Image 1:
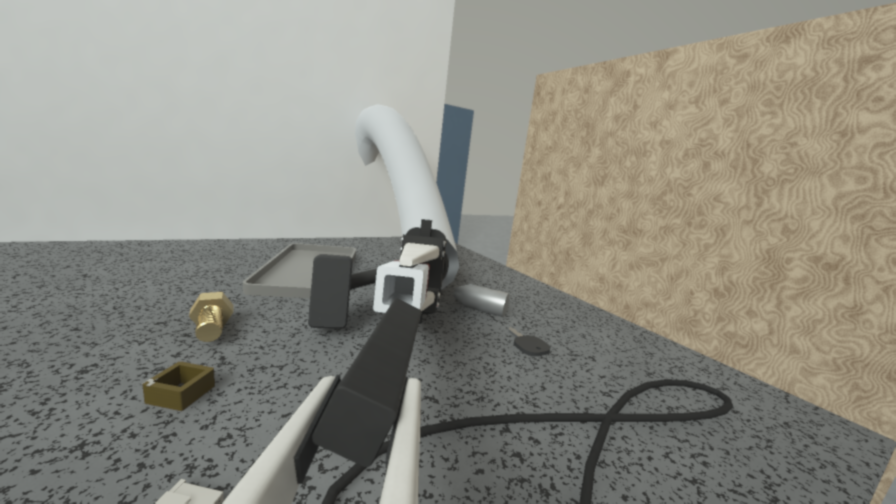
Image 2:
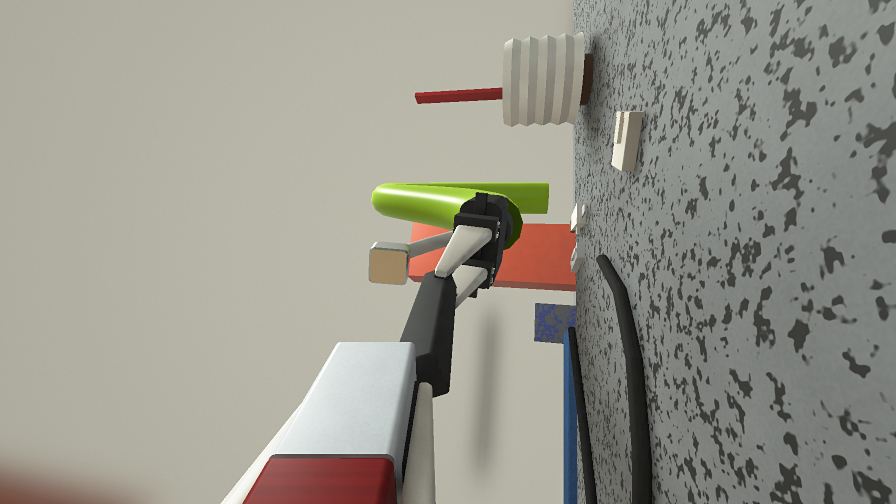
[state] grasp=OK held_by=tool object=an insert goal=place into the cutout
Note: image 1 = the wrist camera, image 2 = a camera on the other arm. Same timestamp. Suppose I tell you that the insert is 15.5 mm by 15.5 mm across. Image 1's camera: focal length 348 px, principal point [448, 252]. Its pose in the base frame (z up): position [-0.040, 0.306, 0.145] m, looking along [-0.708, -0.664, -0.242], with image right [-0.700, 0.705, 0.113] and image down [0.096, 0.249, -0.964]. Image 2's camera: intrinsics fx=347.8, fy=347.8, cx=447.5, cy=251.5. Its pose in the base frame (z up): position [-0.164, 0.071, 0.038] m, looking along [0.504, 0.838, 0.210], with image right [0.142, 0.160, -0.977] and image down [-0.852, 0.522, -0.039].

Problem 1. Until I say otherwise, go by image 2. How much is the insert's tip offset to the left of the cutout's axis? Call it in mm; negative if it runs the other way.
-12.9

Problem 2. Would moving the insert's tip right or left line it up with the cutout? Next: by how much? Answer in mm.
12.9 mm left

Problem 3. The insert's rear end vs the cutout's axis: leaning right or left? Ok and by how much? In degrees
3° right

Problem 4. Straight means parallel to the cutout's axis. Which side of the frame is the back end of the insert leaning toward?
Right

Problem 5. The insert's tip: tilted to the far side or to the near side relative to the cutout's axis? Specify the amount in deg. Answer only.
1° to the near side

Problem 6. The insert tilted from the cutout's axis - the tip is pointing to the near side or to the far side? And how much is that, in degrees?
1° to the near side

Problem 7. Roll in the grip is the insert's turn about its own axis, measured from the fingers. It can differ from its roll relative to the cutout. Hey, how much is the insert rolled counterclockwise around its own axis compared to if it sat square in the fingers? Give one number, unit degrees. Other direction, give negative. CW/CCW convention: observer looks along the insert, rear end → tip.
-26

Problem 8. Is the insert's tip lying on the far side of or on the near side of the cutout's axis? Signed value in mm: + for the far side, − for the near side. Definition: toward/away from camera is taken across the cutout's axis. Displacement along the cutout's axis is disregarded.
0.7

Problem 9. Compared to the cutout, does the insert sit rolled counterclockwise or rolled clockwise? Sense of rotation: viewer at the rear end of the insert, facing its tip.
Clockwise
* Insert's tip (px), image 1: [402, 317]
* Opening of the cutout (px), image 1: [398, 290]
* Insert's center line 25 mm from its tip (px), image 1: [395, 332]
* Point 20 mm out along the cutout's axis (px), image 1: [391, 297]
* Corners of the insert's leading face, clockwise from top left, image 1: [395, 296], [422, 310], [409, 337], [381, 323]
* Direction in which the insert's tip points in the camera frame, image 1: [-0.01, -0.08, 1.00]
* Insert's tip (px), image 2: [419, 379]
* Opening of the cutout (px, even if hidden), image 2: [377, 376]
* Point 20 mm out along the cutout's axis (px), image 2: [388, 342]
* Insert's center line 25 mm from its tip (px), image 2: [427, 340]
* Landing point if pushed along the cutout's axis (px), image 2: [418, 386]
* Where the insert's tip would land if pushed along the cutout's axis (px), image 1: [403, 315]

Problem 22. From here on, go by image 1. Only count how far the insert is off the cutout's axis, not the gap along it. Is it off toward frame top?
No

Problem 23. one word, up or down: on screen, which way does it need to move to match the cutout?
up
